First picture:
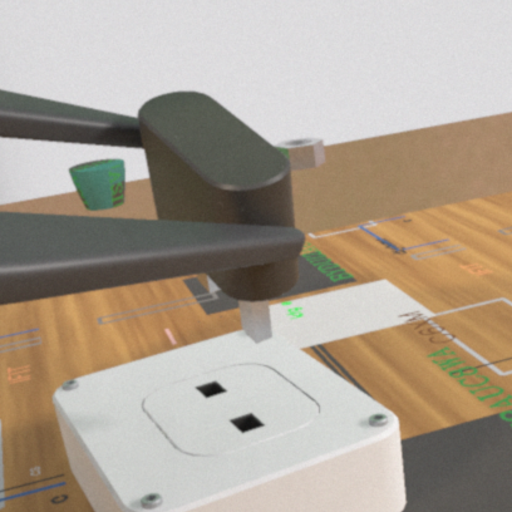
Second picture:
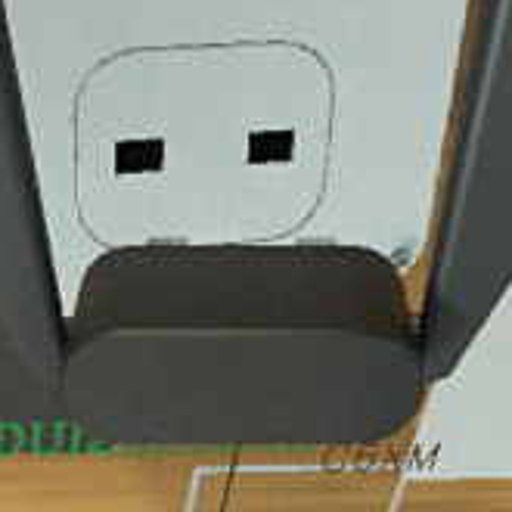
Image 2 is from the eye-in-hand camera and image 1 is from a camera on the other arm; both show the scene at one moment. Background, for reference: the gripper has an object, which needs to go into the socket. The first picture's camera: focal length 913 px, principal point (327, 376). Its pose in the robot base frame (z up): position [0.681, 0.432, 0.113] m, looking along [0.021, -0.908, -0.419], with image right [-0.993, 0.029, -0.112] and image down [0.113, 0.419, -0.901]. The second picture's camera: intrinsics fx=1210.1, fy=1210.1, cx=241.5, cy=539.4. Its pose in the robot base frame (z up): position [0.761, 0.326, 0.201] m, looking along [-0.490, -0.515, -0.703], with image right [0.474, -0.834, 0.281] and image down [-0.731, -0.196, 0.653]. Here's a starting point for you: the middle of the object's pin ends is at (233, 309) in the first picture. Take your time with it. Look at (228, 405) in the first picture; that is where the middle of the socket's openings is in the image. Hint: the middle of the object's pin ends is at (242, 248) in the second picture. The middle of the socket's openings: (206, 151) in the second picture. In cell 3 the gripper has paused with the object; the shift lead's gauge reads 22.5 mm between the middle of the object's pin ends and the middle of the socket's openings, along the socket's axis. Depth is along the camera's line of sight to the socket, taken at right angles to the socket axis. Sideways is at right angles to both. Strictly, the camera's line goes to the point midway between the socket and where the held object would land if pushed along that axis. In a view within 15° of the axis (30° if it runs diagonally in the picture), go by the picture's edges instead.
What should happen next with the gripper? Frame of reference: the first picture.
Tilt the object's back end 17° further from the camera, pivoting on its leading end. Twist it 3° clockwise, as seen from its back end. Move the object 4.9 mm to the left and 1.4 mm nearer to the camera. Then guide it straight in.
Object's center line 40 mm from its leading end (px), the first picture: (211, 144)
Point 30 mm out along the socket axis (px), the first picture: (206, 282)
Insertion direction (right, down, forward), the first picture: [0.11, 0.90, 0.42]
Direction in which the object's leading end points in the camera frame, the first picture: [0.04, 0.75, 0.66]
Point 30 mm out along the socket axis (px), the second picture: (260, 240)
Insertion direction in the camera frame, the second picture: [-0.28, -0.65, 0.70]
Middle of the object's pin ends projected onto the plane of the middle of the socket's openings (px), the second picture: (203, 181)
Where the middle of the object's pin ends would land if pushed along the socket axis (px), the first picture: (248, 399)
